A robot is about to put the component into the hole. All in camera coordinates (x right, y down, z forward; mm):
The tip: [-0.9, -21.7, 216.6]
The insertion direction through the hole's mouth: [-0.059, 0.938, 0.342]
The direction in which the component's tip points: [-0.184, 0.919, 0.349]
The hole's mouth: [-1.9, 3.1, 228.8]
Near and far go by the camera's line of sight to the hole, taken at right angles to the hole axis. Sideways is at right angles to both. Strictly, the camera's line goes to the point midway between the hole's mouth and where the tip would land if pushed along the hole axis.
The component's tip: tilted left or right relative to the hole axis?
Left

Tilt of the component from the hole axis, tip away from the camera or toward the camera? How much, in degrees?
Away, 1°

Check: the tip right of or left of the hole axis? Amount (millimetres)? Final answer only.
Left, 0.7 mm

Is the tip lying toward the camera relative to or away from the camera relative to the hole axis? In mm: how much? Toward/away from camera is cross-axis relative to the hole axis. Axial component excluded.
Toward, 2.9 mm
